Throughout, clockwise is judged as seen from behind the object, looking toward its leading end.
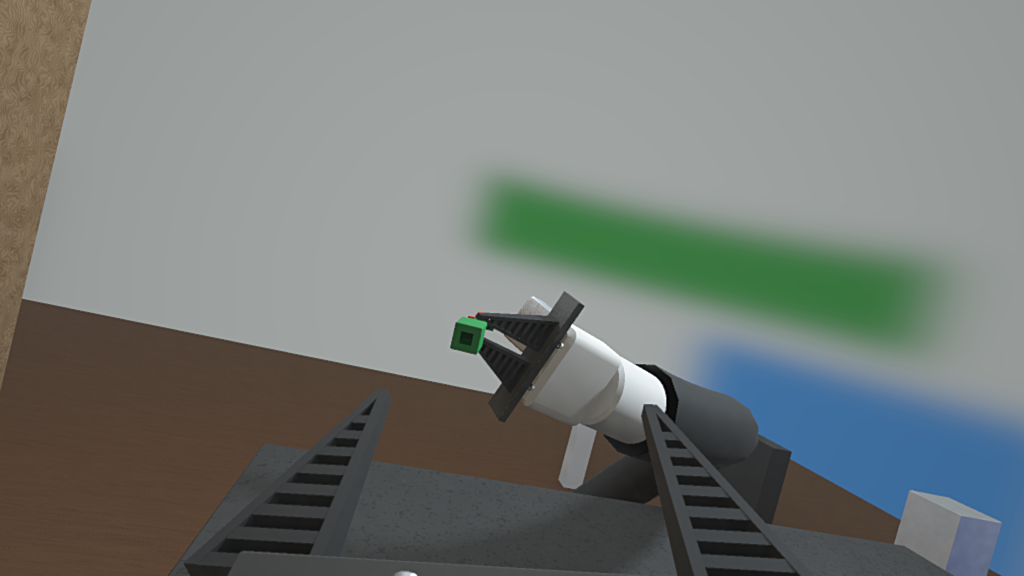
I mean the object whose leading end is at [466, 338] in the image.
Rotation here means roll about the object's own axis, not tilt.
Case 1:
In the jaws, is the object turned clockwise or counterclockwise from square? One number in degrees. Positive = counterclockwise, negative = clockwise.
-20.7
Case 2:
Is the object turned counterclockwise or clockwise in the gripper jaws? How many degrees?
20.7° clockwise
